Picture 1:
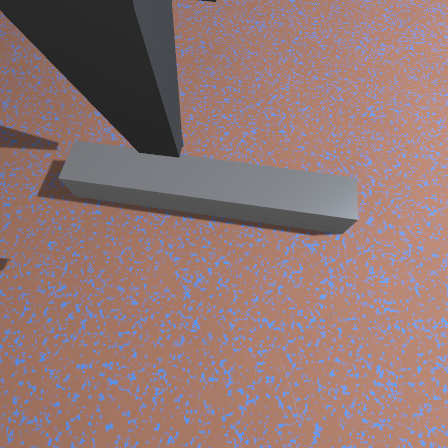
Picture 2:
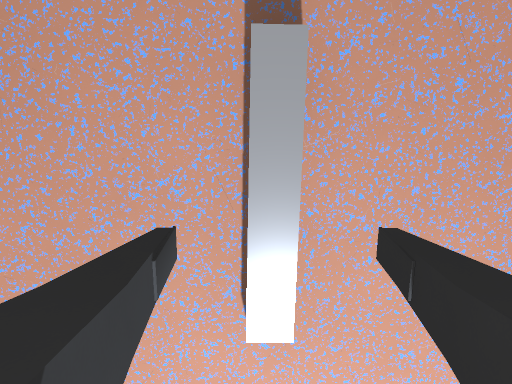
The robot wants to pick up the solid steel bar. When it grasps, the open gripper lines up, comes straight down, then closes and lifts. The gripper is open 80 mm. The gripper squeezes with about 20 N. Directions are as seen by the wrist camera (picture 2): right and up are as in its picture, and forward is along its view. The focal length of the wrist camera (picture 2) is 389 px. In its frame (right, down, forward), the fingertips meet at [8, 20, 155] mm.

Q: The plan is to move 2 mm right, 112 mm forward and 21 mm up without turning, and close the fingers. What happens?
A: It's held firmly, and lifts cleanly.

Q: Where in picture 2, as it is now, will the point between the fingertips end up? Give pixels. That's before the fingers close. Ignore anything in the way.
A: [271, 190]

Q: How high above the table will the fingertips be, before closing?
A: 5 mm

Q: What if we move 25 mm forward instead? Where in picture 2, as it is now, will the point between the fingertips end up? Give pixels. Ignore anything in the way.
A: [274, 235]

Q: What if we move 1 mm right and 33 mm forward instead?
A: [276, 233]

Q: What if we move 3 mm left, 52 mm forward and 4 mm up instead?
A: [266, 221]

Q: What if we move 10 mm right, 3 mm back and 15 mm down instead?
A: [303, 281]
